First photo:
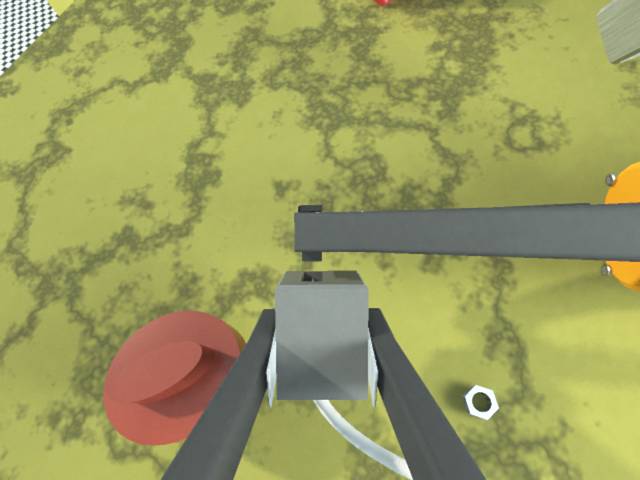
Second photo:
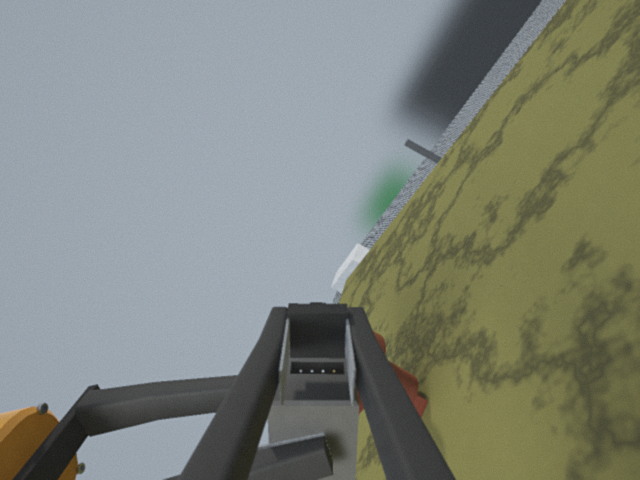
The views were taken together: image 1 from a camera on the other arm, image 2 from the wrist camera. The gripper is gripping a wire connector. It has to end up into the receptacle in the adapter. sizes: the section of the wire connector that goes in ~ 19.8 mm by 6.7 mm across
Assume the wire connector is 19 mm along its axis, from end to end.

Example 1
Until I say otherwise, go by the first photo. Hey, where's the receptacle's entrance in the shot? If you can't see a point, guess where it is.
[312, 276]
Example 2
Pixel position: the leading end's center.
[312, 258]
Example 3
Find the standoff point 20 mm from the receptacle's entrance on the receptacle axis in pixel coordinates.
[312, 220]
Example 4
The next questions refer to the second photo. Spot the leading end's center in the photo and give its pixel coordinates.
[317, 353]
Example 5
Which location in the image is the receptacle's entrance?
[317, 367]
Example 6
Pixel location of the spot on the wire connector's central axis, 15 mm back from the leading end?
[317, 317]
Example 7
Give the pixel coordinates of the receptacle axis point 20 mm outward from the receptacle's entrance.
[317, 321]
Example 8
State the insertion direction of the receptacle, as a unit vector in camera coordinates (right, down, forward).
[-0.01, 0.94, 0.33]
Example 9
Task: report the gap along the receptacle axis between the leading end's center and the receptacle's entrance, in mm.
6.6 mm
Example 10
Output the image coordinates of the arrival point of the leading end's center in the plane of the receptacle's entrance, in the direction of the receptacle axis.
[317, 367]
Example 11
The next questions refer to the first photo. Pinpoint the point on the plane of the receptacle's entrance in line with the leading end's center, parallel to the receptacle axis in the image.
[312, 276]
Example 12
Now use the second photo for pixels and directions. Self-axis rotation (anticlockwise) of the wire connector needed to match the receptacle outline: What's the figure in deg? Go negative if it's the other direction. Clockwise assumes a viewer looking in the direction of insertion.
0
